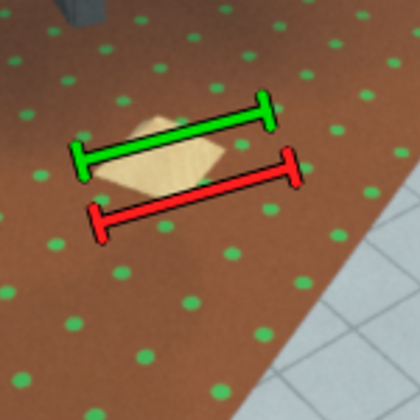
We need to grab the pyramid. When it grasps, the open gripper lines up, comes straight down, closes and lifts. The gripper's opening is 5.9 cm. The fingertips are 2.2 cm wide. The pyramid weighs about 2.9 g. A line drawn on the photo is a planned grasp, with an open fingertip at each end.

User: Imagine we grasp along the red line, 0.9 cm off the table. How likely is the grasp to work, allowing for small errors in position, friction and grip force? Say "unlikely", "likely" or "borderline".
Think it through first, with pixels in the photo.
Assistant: Open fingertips: [98, 223] and [291, 167]
Way in: clear.
Between the pads: nothing. They close 0.6 cm short of it.
Answer: unlikely
